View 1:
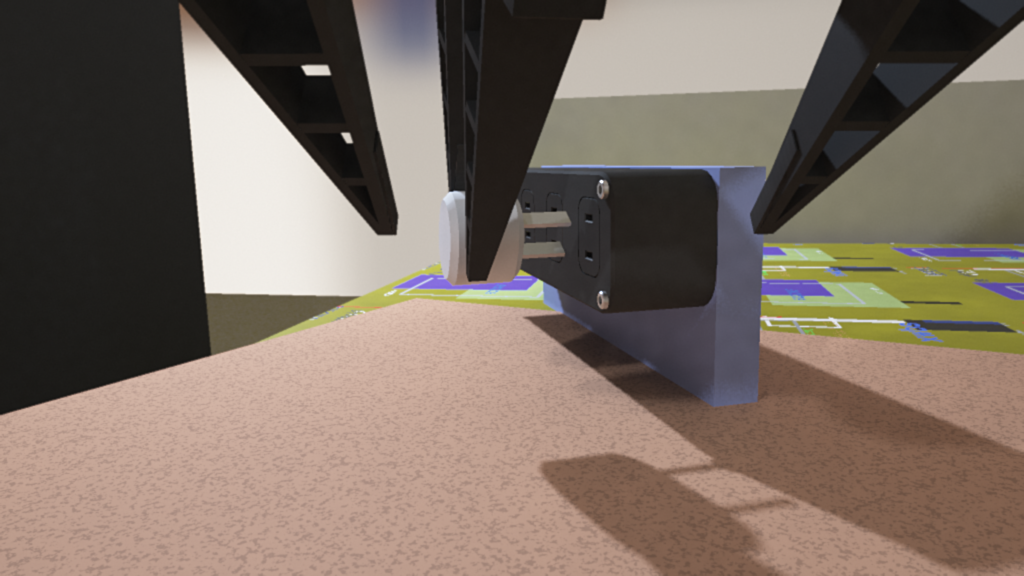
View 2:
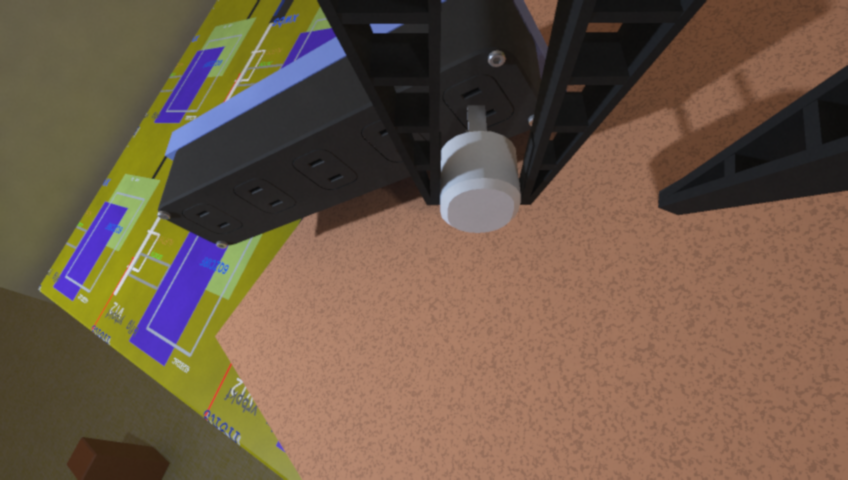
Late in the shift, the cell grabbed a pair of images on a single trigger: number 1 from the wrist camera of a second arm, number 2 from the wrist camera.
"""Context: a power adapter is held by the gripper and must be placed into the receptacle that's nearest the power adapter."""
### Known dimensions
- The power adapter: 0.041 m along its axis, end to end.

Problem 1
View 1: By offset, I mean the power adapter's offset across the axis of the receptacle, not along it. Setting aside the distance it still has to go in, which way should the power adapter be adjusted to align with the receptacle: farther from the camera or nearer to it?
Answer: Nearer
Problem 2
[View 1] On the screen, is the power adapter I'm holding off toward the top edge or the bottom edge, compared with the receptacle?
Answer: top
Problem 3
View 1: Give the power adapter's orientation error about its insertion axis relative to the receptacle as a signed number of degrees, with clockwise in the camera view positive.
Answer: 32°
